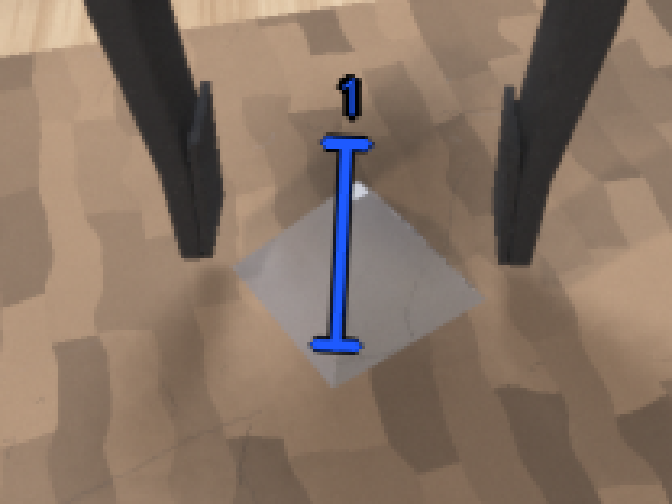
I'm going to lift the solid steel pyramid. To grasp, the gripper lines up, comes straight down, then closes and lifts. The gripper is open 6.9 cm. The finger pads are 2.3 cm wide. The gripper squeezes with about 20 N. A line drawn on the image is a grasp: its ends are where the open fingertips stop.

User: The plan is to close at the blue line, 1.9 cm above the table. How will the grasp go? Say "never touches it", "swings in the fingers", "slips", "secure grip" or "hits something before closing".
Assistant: slips
